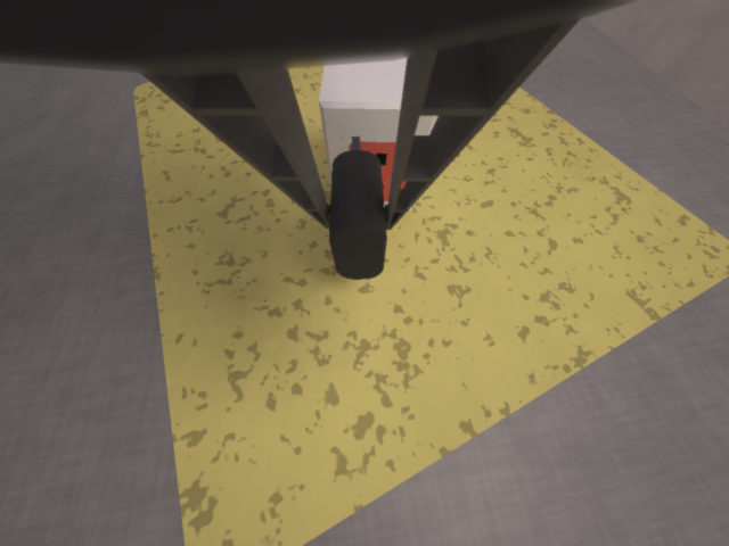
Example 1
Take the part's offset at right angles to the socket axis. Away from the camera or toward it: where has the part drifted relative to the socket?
Toward it
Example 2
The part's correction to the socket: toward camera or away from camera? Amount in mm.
Away from camera, 14.7 mm.
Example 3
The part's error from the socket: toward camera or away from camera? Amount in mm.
Toward camera, 14.7 mm.
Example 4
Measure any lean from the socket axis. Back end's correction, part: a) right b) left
b
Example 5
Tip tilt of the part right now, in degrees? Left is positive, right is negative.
+2°
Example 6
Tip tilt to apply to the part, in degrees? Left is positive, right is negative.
-2°
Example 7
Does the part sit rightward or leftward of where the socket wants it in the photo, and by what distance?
Leftward, 12.6 mm
